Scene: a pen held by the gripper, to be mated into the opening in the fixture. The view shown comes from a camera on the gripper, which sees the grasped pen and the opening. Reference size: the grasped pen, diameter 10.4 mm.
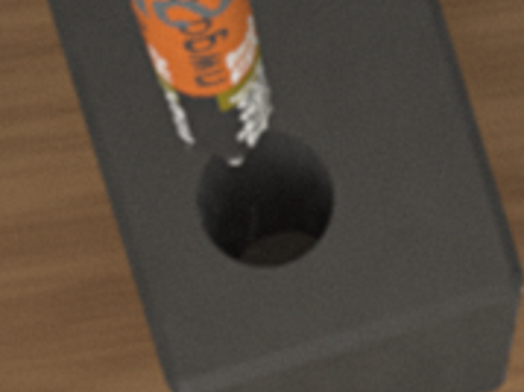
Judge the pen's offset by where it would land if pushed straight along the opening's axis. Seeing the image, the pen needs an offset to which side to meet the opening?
The right
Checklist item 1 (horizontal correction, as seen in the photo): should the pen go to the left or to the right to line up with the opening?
Right
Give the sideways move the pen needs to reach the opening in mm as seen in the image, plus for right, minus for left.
+2.1 mm
